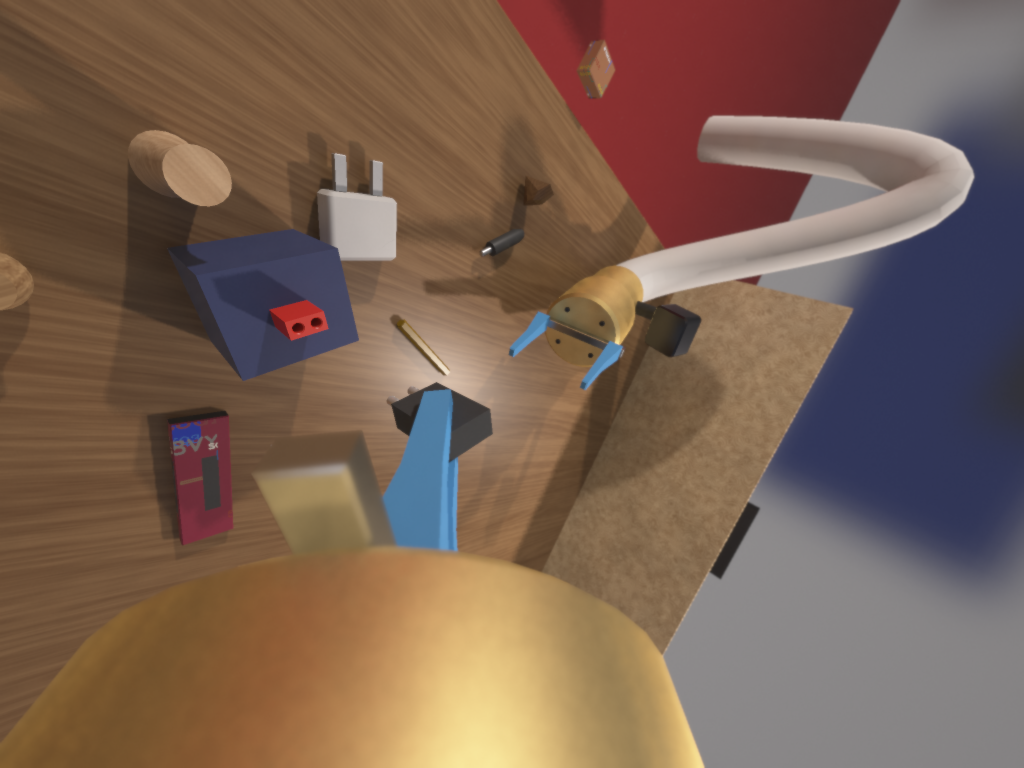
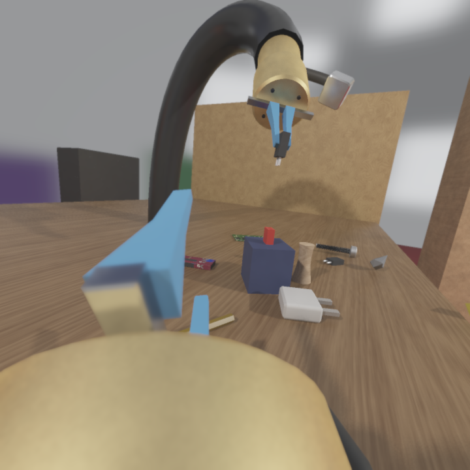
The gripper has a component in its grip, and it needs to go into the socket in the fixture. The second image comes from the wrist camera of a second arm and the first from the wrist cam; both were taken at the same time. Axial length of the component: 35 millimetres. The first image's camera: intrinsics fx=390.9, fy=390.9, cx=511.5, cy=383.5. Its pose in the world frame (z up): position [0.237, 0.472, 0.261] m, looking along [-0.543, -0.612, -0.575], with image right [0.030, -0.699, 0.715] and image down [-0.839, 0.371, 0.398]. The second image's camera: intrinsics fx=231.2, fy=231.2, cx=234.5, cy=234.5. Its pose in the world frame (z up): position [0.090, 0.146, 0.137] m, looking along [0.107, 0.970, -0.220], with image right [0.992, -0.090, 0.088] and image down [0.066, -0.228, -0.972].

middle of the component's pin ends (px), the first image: [401, 395]
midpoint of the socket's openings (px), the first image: [307, 325]
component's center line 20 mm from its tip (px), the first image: [437, 416]
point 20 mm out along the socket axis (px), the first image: [327, 340]
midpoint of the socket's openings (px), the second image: [269, 228]
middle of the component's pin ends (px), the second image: [277, 165]
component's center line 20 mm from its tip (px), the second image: [281, 147]
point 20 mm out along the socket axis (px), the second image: [271, 212]
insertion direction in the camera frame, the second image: [-0.09, 0.97, 0.22]
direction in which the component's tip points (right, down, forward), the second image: [-0.19, 0.96, 0.22]
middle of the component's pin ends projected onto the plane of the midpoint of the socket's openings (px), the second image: [269, 228]
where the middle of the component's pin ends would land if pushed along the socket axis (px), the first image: [309, 326]
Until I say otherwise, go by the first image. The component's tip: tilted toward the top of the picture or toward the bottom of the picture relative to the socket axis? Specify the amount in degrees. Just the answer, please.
6° down
